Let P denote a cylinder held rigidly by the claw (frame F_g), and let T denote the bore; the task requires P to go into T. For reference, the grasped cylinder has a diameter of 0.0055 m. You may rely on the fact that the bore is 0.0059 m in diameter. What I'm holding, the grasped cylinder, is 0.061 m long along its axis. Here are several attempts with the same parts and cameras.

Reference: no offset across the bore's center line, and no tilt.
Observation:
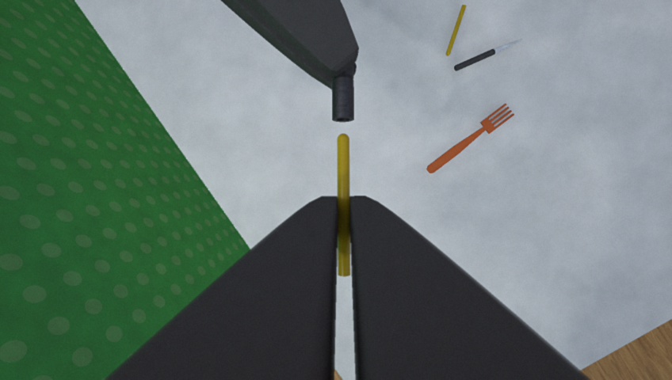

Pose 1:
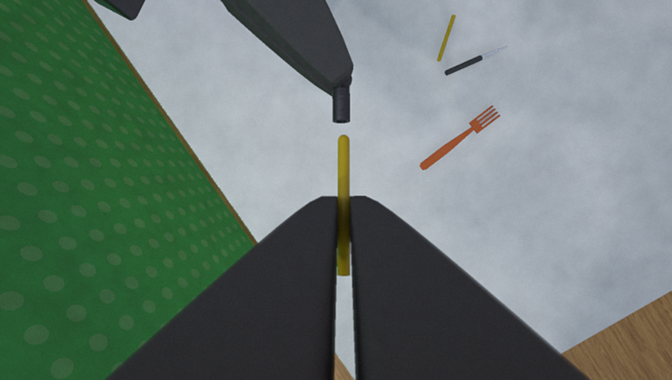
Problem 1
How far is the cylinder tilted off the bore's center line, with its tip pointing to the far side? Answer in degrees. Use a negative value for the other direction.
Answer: 9
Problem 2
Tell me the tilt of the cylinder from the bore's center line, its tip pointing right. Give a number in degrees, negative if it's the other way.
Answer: 0
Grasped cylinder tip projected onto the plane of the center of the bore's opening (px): (343, 108)

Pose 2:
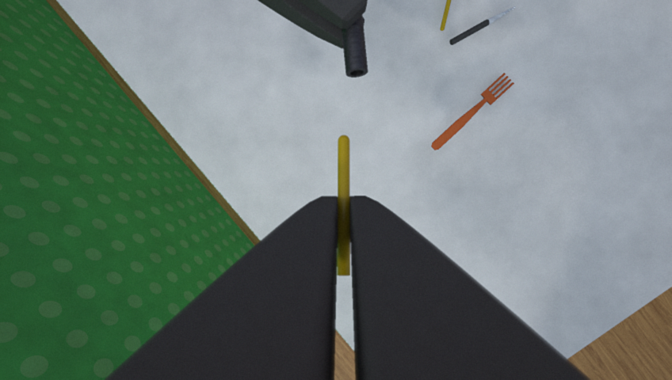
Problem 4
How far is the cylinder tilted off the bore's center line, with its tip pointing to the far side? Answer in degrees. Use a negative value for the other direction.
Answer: 10
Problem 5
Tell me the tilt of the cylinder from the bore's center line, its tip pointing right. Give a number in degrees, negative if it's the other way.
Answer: 5
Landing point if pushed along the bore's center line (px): (338, 80)

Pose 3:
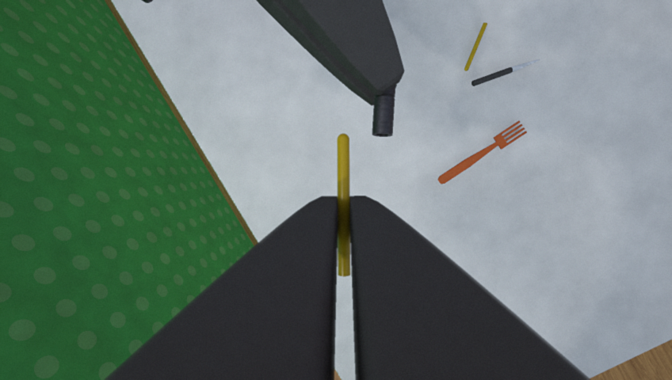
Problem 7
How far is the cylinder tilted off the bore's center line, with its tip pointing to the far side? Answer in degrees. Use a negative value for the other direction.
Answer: 0
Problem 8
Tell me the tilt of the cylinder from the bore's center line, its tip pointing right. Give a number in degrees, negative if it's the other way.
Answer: -4
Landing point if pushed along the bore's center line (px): (343, 128)

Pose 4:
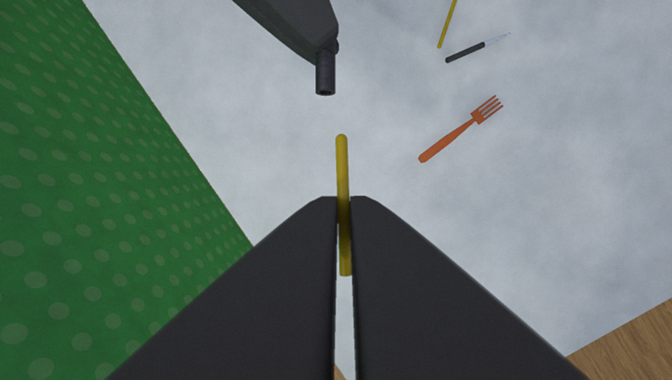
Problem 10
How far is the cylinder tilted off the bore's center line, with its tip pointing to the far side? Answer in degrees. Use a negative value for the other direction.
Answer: 2
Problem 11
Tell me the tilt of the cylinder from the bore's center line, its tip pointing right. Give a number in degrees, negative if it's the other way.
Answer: -2
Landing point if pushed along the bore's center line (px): (341, 85)

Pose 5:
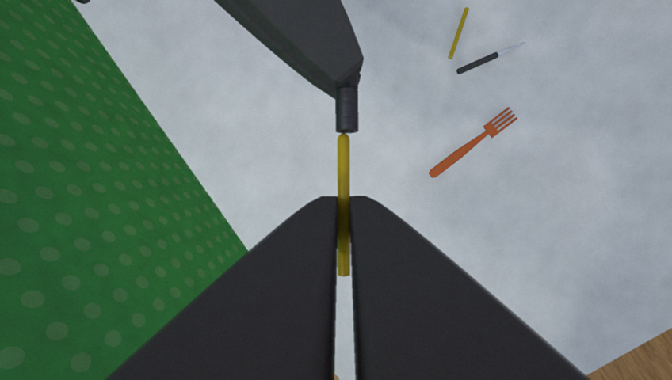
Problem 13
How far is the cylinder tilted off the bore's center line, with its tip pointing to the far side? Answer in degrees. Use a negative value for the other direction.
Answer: 0
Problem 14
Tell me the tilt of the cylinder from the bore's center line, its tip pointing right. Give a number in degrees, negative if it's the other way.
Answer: 0
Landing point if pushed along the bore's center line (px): (343, 133)

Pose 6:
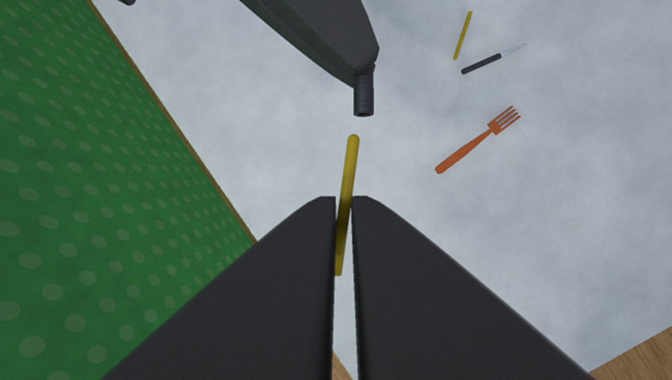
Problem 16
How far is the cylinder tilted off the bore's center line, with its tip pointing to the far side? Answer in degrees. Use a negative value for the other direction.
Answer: -1
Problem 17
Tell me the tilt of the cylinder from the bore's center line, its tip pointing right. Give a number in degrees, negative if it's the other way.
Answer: 8
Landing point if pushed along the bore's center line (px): (354, 107)

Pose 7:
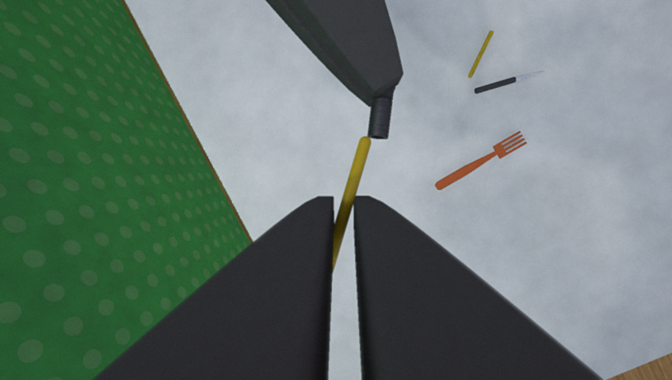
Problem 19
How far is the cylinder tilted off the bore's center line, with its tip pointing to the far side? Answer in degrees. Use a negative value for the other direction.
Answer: 1
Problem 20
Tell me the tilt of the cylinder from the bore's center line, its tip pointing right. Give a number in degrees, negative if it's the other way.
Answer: 10
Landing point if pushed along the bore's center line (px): (367, 132)
